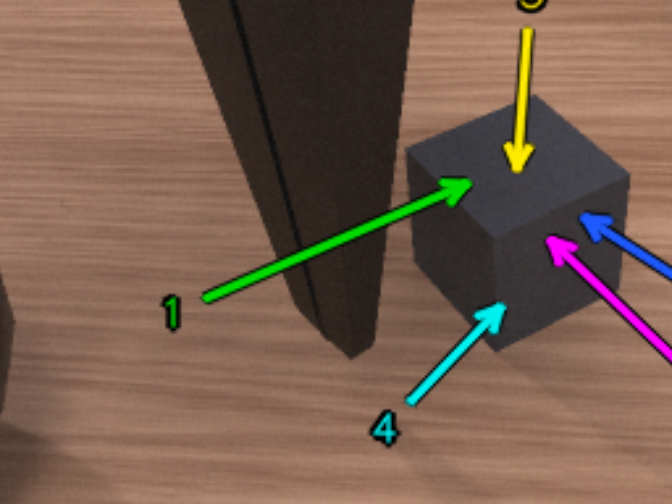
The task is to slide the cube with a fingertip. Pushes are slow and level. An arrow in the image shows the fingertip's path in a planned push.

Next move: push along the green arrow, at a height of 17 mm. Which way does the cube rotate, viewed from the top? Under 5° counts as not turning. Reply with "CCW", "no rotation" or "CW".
CW
